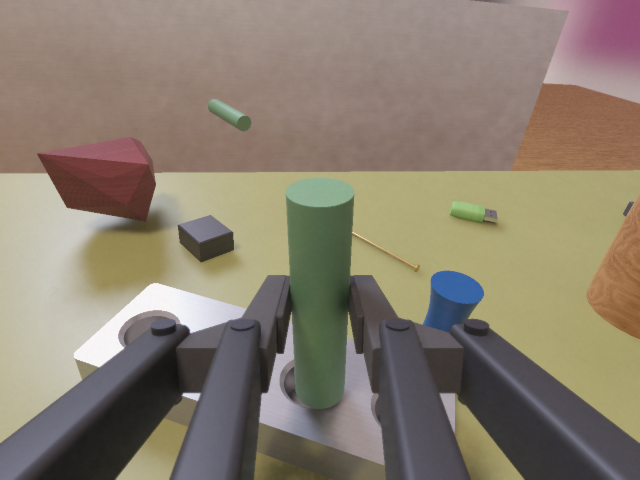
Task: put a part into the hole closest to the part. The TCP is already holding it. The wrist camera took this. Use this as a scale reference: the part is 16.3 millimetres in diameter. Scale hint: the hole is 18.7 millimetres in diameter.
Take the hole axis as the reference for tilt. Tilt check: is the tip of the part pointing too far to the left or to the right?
right

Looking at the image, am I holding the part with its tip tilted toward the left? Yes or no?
No

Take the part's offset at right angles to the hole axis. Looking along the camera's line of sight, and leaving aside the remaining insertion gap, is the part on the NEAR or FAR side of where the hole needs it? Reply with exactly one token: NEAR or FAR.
NEAR

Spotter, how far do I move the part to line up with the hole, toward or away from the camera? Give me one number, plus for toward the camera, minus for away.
-3.7 mm

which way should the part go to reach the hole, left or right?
left

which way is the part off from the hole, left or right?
right

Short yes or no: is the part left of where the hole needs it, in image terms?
No
